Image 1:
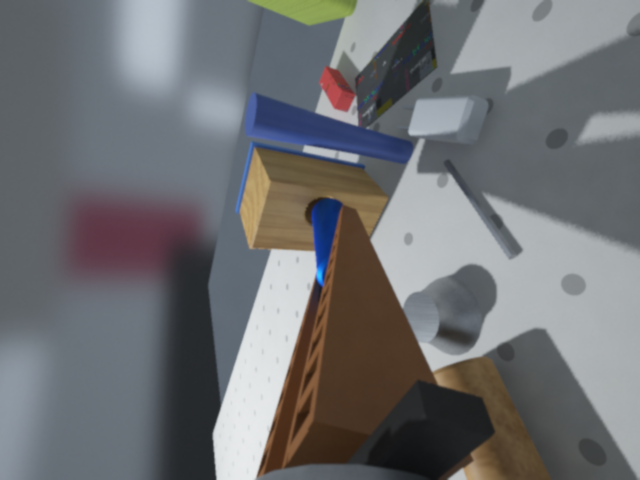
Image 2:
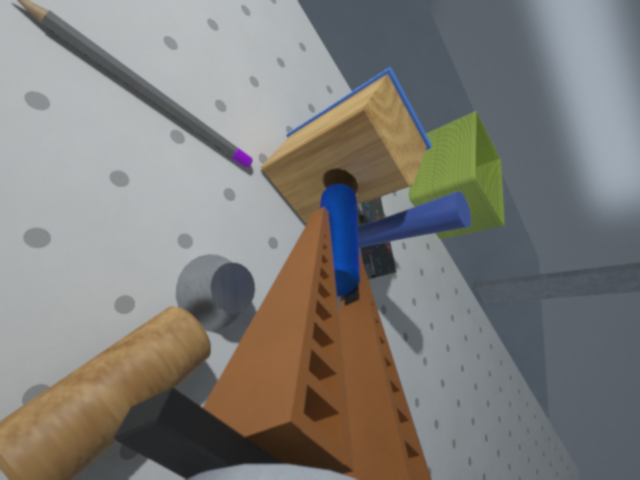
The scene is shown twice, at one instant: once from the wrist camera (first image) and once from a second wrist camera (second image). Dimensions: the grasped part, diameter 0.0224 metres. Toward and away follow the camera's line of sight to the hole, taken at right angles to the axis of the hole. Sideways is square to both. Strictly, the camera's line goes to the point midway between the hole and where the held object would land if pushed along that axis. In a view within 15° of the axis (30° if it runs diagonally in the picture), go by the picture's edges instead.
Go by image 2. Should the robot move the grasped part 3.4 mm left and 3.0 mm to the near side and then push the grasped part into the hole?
Not yet. Tilt the grasped part's rear end 15° left and 13° to the far side, pivoting on its tip. Then make that move, and slide it straight in.
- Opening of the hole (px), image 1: (321, 212)
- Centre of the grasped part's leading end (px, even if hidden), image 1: (328, 213)
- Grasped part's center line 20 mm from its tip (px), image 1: (331, 226)
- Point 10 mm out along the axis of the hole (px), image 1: (326, 220)
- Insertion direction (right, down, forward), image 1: [-0.32, -0.61, 0.72]
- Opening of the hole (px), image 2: (340, 185)
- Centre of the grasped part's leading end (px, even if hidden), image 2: (338, 197)
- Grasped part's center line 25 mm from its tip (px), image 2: (337, 221)
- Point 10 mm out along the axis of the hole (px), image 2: (334, 194)
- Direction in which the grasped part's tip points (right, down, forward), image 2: [0.06, -0.64, 0.76]
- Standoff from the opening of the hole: 7.4 mm
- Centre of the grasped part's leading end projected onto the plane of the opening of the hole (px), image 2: (342, 191)
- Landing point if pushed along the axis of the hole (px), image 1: (325, 207)
